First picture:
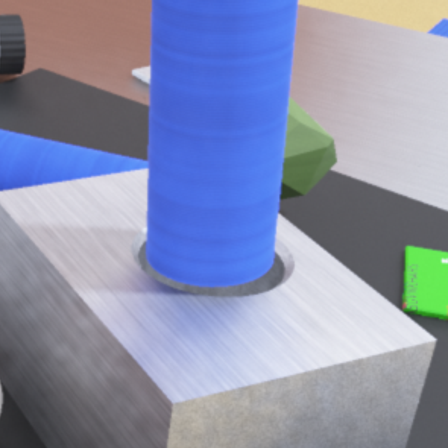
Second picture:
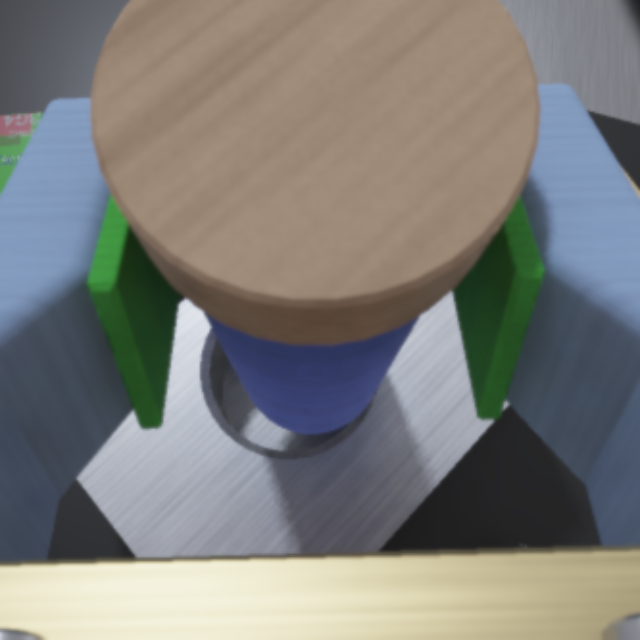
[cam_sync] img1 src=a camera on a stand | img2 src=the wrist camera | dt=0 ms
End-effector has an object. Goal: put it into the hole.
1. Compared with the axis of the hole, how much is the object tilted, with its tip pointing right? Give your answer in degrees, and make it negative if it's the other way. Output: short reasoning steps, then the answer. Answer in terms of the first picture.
Tip at (209, 254)
50 mm back along its center line: (220, 59)
If it were straight, that would be at (238, 59)
The difference has a component of 17.3 px left
At about 4.48 px/mm, that's 17.3 / 4.48 = 3.9 mm
Its tail end leans asin(3.9 / 50) = 4° that way, so its tip points right
Final answer: 4

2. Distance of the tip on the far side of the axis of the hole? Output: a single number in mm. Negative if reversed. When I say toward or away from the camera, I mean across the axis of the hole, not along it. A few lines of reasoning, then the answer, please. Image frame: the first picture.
The first picture: tip at (209, 254), hole at (212, 254)
The second picture: tip at (310, 361), hole at (289, 364)
Let g be the gap along the axis, d the offset away from the first picture's camera, and s the offset to the right in the first picture
s ≈ -0.7 mm
In the first picture it looks -0.1 mm out along the axis: 0.88 g + 0.48 d = -0.1
In the second picture it looks 4.9 mm across the axis (right is positive): -1.0 d + 0.01 s = 4.9
Solving: g = 2.6 mm, d = -4.9 mm
Final answer: -4.9

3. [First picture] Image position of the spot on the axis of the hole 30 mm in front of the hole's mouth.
(228, 144)

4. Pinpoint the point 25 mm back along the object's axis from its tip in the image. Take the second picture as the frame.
(311, 337)

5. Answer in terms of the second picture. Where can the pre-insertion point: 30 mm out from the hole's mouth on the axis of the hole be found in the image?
(283, 325)

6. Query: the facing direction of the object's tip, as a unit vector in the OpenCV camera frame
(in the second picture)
[0.00, 0.40, 0.92]

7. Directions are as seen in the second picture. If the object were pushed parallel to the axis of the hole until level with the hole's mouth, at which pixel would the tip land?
(311, 363)

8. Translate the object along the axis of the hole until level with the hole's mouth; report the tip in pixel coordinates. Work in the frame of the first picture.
(208, 263)
